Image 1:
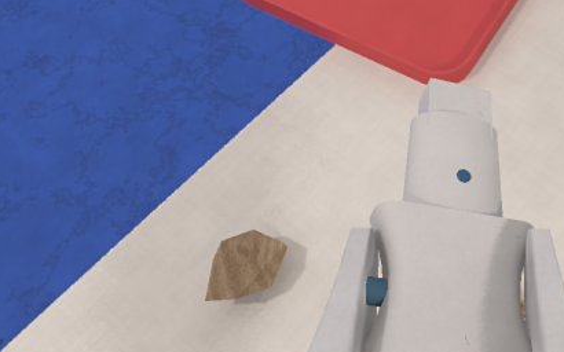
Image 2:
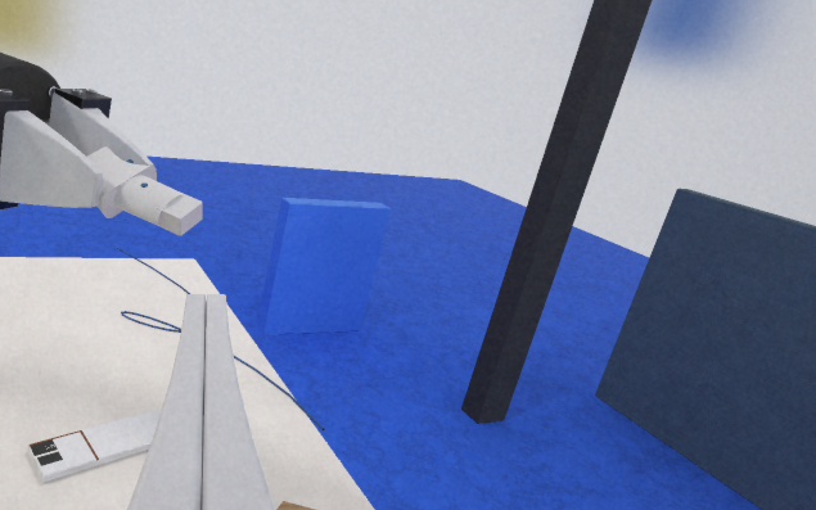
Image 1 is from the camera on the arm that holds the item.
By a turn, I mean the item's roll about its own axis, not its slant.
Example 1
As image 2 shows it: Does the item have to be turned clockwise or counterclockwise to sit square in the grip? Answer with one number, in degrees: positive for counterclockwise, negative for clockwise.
-19.3

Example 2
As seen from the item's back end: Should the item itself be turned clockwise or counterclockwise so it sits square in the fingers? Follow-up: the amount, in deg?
counterclockwise, 19.3°

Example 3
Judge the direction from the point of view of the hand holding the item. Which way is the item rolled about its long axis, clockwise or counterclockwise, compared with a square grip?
clockwise

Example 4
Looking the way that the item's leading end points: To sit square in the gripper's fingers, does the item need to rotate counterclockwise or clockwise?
counterclockwise
